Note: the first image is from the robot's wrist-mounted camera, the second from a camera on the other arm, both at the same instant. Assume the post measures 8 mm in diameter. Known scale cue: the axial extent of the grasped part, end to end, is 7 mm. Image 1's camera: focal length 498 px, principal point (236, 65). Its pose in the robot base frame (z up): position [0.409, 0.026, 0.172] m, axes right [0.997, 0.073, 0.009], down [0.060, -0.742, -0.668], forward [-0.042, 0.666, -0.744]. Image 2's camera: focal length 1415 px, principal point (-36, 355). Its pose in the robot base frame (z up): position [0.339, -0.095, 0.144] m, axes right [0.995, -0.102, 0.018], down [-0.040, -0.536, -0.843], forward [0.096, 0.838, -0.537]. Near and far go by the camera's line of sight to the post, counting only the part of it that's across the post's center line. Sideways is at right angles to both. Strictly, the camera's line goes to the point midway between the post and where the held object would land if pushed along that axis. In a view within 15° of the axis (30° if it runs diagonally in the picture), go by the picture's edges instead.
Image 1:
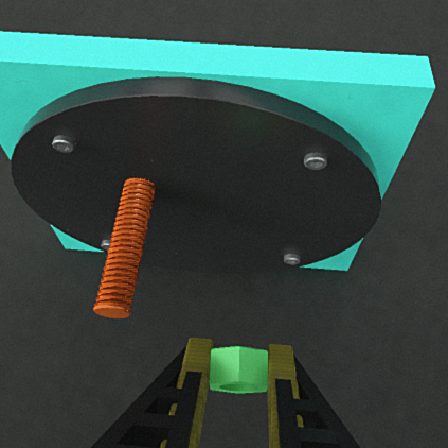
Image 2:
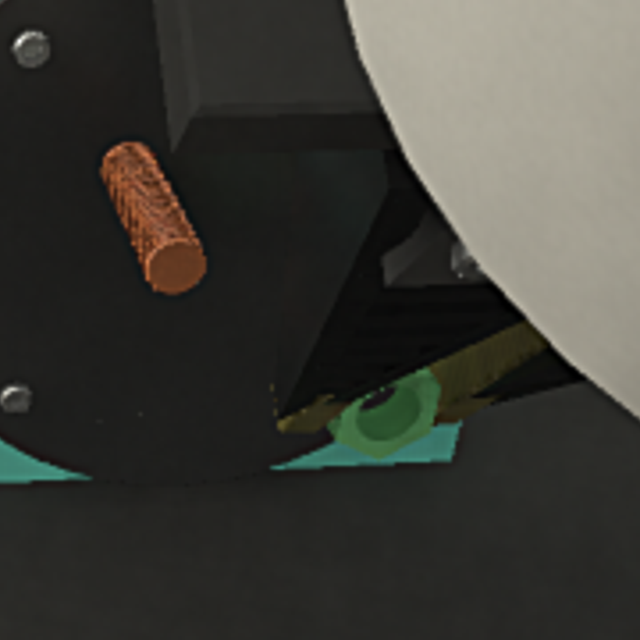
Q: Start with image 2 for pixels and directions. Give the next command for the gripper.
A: Shift the grasped part 14.0 mm left and 29.2 mm closer to the camera. Then push it straight on.
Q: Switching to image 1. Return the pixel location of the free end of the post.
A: (111, 313)
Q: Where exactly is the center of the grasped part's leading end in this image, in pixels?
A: (239, 353)
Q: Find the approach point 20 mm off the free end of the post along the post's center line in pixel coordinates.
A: (85, 430)
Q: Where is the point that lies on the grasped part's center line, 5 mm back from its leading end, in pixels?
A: (238, 378)
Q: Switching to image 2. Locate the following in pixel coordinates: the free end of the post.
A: (176, 267)
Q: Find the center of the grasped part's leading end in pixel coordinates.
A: (368, 384)
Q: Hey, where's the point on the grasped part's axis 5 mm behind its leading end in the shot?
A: (383, 405)
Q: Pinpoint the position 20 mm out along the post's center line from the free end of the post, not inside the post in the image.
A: (216, 354)
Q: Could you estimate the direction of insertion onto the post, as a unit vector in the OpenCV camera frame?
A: [-0.10, -0.54, 0.84]
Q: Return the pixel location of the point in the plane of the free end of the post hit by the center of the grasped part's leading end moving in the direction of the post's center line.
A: (364, 377)
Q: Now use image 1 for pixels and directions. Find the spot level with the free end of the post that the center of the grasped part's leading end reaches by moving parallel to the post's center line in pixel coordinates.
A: (239, 345)
